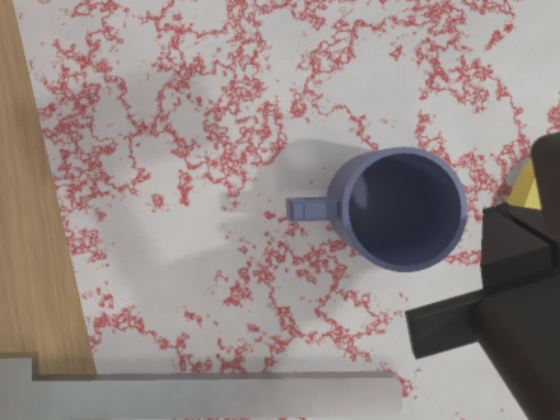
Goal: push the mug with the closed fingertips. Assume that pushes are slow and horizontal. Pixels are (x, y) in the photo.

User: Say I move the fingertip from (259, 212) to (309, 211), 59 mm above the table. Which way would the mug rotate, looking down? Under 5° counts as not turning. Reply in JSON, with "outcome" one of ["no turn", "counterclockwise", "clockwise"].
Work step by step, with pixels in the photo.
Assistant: In the photo, it goes mostly right.
The center of mass is at (377, 205). Projected to the push's height, it's at (386, 207).
The push's line passes through the center of mass.
Pushing right, through the center of mass, slides it with almost no turn.
Answer: {"outcome": "no turn"}
